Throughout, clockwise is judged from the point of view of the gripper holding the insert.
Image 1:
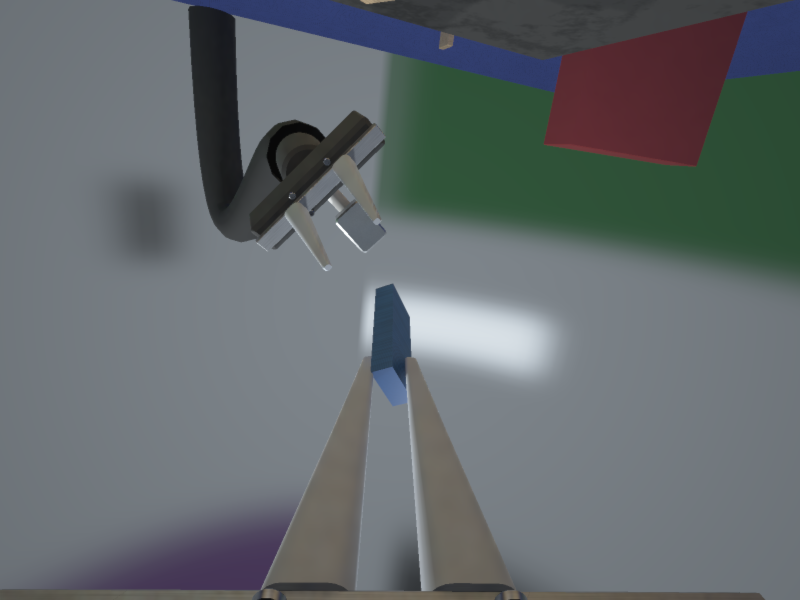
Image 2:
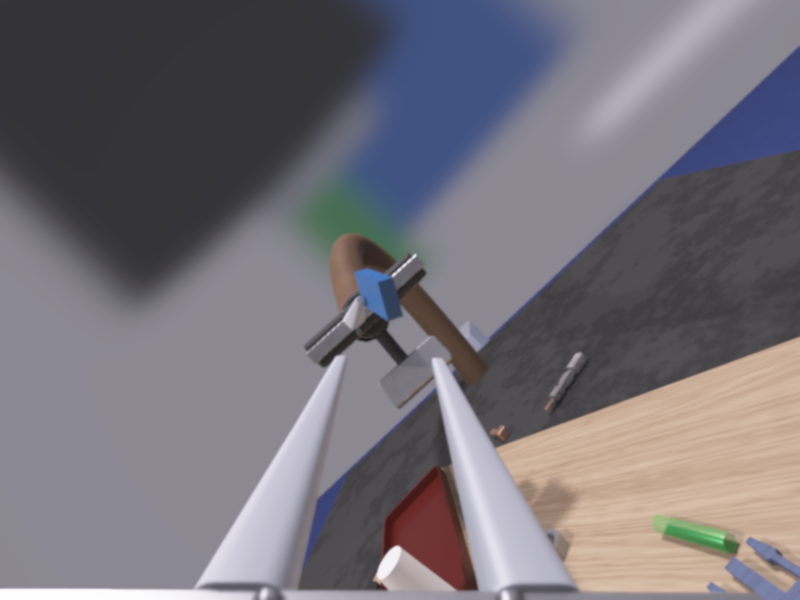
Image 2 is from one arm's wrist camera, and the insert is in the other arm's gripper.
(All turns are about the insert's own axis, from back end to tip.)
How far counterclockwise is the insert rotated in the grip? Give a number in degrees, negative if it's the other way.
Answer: 23.9

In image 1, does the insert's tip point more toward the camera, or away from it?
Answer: away

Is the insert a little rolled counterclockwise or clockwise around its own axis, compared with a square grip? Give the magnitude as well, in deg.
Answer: 23.9° counterclockwise
